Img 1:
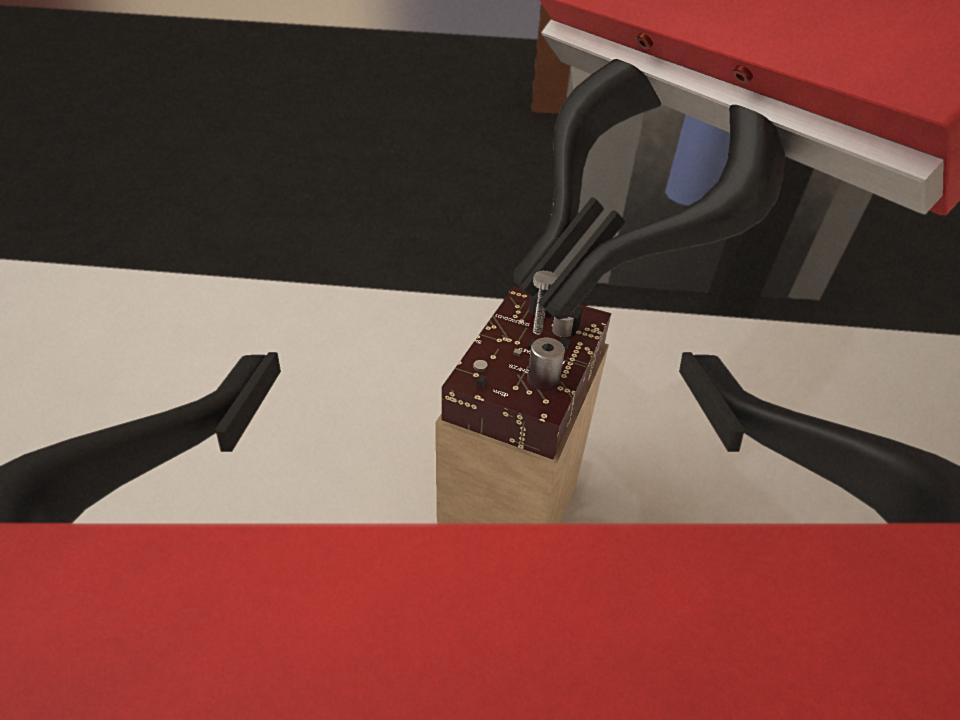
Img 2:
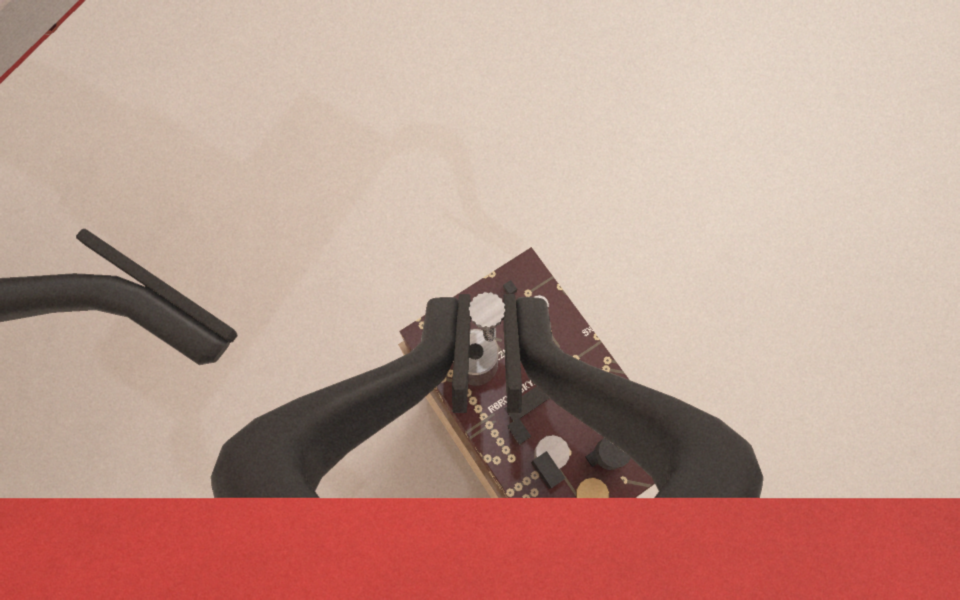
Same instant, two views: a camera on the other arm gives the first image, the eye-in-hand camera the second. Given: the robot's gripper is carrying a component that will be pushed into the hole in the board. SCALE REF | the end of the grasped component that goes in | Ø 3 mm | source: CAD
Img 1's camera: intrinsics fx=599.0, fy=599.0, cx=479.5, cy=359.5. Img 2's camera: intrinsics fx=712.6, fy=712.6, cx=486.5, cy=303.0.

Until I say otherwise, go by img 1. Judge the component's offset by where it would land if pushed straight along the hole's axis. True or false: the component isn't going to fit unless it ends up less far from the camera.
True

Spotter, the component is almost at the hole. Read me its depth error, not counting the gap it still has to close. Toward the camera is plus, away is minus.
-1 mm

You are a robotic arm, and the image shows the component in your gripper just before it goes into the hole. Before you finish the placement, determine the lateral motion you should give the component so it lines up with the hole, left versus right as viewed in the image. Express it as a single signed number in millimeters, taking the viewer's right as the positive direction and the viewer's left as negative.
+4 mm

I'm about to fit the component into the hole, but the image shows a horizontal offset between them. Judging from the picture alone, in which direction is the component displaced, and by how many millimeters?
Left, 4 mm.

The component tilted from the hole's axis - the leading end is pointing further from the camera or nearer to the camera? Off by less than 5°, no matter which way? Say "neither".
neither

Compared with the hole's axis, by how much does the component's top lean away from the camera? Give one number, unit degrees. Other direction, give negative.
-1
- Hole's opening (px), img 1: (548, 347)
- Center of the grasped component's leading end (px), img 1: (537, 331)
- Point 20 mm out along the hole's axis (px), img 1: (555, 296)
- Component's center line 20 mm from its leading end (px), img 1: (545, 280)
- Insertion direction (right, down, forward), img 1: [-0.04, 0.75, 0.66]
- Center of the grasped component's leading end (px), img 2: (489, 335)
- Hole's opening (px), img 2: (475, 351)
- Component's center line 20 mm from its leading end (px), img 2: (487, 310)
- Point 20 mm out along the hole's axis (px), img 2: (473, 329)
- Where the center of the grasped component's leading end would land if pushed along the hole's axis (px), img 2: (489, 340)
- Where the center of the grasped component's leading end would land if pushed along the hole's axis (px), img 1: (535, 344)
